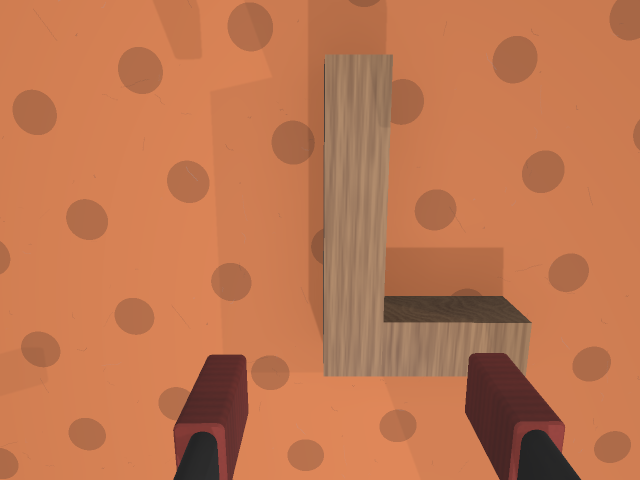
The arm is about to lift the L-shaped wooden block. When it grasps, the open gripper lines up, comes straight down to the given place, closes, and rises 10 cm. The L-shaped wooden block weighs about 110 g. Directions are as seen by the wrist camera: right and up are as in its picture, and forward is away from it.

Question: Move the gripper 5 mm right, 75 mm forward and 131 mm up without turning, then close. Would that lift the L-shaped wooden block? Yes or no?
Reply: No

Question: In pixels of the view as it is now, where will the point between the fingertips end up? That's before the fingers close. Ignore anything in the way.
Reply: [354, 21]

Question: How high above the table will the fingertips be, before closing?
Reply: 14 mm

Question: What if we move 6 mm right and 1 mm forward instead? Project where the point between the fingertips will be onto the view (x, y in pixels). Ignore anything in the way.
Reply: [379, 382]

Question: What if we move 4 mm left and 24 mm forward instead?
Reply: [337, 361]

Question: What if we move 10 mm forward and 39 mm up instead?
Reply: [354, 236]
